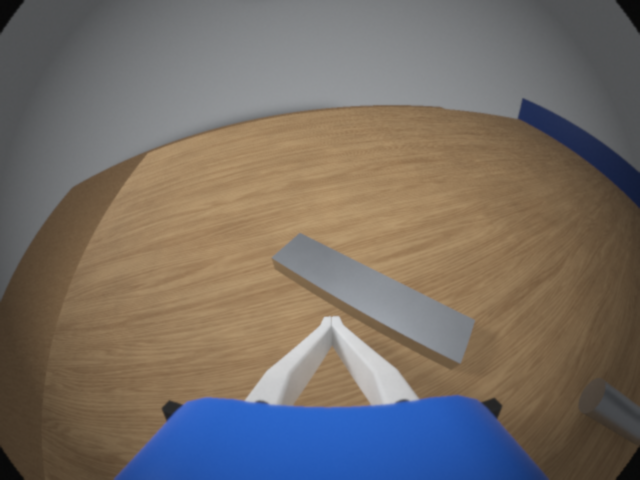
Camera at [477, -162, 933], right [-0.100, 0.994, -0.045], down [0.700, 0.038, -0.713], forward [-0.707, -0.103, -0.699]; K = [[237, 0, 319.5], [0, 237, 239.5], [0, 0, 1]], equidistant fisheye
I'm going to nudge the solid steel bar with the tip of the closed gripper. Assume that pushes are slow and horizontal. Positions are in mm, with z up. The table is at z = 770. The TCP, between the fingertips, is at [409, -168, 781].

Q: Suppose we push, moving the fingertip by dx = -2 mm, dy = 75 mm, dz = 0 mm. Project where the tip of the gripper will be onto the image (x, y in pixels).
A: [434, 324]

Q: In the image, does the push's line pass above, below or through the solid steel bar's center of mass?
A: Below it

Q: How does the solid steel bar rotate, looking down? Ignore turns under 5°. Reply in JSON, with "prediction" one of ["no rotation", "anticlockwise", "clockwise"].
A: {"prediction": "anticlockwise"}
